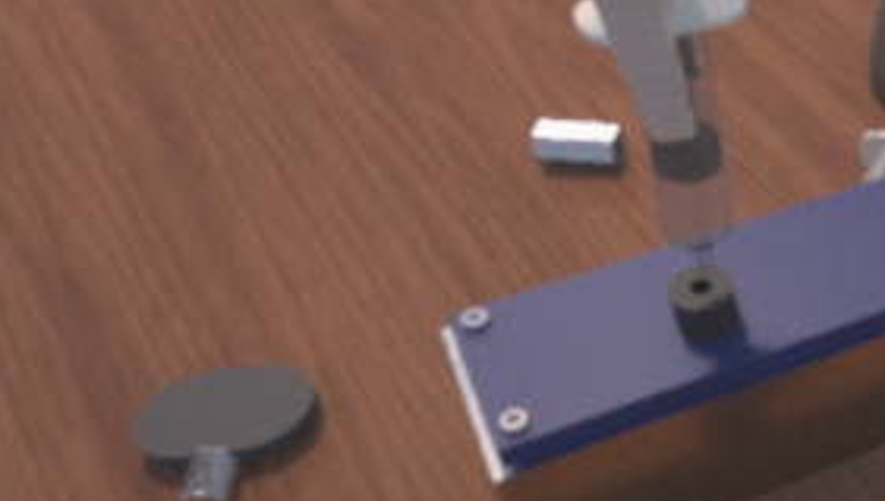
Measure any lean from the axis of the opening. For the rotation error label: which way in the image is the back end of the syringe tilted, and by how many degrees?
Right, 2°
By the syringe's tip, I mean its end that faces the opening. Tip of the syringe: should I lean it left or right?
Right.
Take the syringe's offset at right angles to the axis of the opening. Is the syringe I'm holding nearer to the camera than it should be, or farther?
It's nearer than it should be.
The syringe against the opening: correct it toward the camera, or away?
away
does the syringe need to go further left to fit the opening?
yes
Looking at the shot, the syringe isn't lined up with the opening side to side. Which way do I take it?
Left
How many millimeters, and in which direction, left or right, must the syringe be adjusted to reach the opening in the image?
1.9 mm, left
